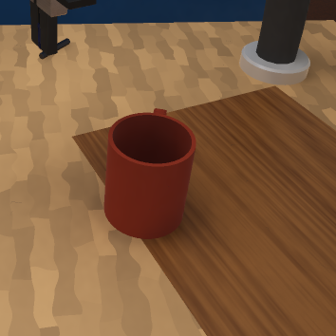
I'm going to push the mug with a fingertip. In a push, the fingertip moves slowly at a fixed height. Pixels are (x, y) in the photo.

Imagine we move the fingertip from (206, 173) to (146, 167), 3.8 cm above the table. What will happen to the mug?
It slides, and turns counterclockwise by about 30° (seen from above).
